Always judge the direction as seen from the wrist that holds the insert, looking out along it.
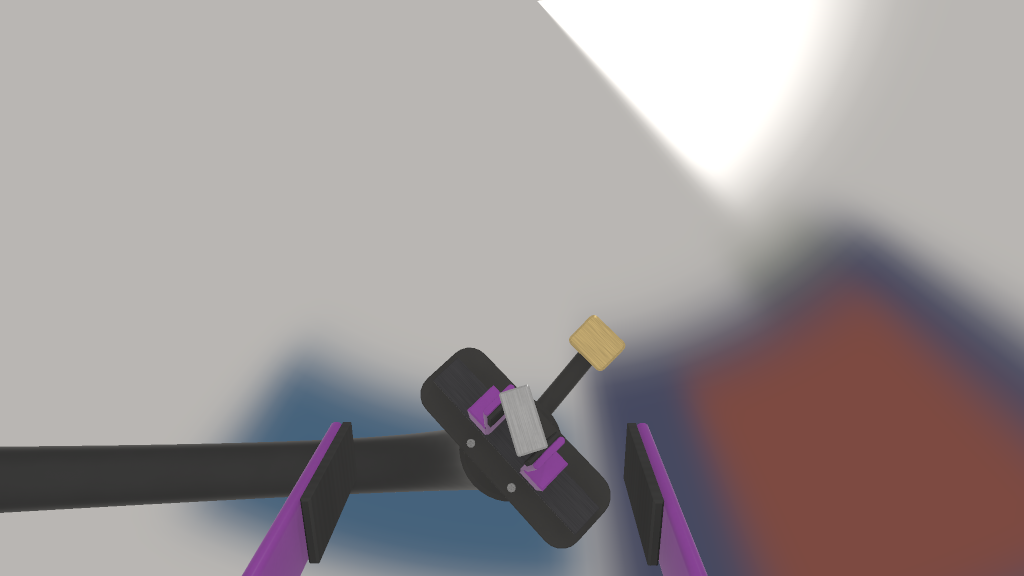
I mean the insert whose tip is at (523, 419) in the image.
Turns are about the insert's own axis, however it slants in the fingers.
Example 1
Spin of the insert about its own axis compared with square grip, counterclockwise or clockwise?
Counterclockwise

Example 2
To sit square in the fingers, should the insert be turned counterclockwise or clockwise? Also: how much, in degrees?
27° clockwise

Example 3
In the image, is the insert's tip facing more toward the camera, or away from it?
Toward
